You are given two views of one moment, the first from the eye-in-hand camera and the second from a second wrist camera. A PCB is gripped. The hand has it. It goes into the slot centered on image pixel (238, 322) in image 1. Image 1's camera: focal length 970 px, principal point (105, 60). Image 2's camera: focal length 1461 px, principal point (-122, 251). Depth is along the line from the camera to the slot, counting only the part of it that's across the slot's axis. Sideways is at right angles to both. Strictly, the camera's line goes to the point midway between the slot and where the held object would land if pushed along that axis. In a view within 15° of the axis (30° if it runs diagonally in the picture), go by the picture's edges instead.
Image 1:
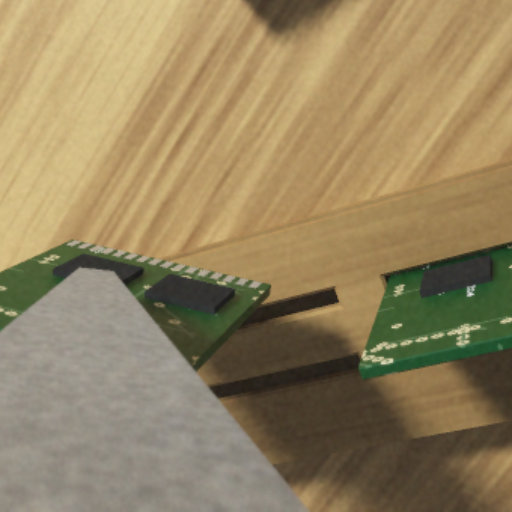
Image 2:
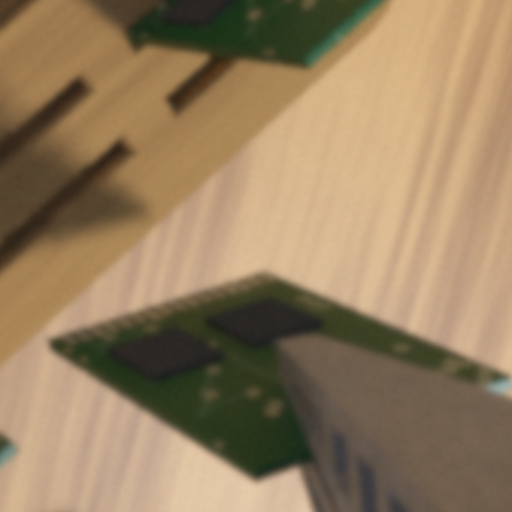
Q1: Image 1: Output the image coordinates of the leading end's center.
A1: (167, 265)

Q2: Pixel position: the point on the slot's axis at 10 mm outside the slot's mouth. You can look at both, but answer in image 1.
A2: (223, 342)

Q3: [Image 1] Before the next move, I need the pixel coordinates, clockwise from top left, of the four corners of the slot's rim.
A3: (145, 336), (334, 289), (340, 306), (150, 352)

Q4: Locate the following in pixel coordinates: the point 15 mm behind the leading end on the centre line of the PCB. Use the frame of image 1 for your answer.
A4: (133, 287)

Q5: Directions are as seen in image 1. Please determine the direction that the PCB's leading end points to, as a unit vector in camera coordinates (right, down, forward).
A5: [0.38, -0.02, 0.92]

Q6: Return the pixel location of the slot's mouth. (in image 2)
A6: (35, 225)

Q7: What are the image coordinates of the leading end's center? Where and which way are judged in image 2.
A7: (158, 308)

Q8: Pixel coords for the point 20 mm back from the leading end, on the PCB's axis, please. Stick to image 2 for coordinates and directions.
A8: (249, 356)

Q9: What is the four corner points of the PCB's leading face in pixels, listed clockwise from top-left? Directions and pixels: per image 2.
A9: (46, 338), (263, 270), (264, 281), (48, 349)

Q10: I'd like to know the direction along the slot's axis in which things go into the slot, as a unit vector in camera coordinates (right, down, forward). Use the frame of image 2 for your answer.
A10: [-0.34, -0.20, 0.92]

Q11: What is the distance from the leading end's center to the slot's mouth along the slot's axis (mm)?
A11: 13 mm

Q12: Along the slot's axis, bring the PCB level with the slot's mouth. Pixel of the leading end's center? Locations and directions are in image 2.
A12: (109, 285)

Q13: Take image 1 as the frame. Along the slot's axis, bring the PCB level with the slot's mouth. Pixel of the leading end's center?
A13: (191, 245)

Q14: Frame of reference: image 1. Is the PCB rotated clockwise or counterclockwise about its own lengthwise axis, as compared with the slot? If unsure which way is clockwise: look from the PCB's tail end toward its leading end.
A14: Clockwise

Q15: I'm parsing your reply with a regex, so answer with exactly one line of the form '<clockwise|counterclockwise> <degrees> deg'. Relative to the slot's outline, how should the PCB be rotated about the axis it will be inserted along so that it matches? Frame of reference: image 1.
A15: counterclockwise 27 deg

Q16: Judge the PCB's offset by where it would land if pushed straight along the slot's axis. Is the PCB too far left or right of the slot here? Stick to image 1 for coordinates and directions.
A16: left

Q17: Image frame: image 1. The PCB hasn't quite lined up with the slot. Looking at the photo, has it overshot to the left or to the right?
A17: It has overshot to the left.

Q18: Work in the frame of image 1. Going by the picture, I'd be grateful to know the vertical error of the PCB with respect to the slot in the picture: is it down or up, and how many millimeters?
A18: Up, 12 mm

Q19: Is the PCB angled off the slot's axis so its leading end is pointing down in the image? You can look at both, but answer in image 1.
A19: Yes

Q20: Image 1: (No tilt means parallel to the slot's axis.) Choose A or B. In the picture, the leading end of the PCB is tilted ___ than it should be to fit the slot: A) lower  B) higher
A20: A

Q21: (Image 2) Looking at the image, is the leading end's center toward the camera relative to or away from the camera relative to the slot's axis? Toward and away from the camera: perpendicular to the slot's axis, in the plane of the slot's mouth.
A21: Away

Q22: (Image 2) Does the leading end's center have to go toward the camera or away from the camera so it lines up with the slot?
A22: Toward
